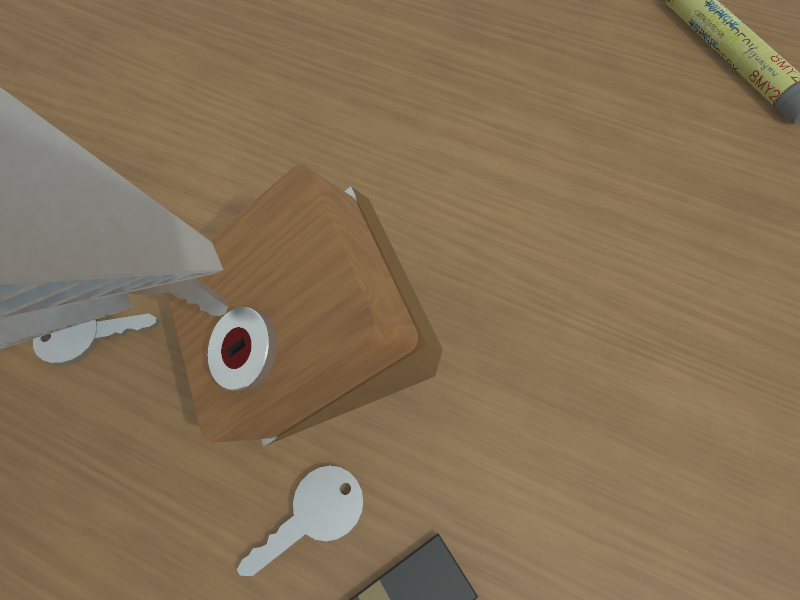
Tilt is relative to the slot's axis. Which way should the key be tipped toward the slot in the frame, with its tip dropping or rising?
rising
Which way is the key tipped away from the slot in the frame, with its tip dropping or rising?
dropping
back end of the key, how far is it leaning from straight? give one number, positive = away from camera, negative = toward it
-16°
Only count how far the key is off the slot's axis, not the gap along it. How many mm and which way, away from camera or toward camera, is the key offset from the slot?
7 mm away from the camera.
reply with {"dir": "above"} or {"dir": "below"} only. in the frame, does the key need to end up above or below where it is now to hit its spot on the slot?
{"dir": "below"}
